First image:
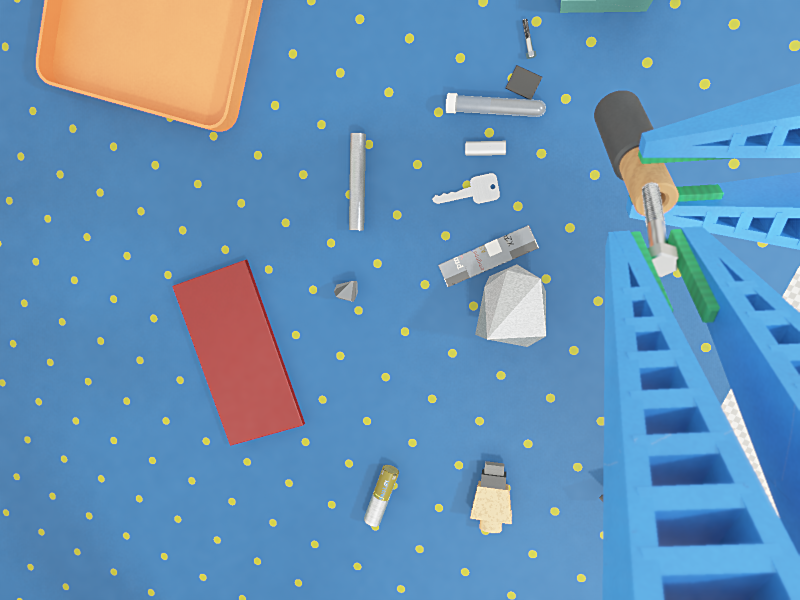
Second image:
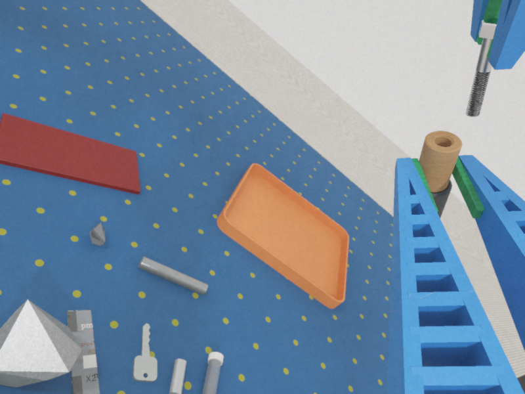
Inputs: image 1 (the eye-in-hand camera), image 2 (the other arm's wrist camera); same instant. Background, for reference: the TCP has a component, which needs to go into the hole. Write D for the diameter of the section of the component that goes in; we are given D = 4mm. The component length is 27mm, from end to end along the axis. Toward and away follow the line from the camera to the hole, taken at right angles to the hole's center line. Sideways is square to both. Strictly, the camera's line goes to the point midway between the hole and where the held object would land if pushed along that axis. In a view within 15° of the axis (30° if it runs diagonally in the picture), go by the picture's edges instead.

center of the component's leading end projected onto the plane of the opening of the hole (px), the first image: (644, 174)
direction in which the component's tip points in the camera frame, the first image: [0.19, -0.73, 0.66]
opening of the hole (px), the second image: (443, 140)
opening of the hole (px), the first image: (656, 201)
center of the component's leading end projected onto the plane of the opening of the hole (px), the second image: (466, 130)
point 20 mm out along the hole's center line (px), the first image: (679, 253)
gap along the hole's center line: 5.9 mm

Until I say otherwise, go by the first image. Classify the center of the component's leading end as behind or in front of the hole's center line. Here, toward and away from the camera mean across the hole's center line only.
in front

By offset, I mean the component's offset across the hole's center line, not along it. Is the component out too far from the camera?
No
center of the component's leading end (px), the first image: (650, 188)
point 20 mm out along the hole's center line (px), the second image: (462, 82)
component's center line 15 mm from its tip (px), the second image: (484, 65)
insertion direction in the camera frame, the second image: [0.08, 0.69, 0.72]

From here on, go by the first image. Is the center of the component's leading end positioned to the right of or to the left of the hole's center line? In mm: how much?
0.1 mm left

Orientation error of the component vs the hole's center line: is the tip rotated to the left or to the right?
right

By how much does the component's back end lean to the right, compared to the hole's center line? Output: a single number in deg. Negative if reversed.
-9
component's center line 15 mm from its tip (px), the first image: (656, 230)
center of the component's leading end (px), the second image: (472, 114)
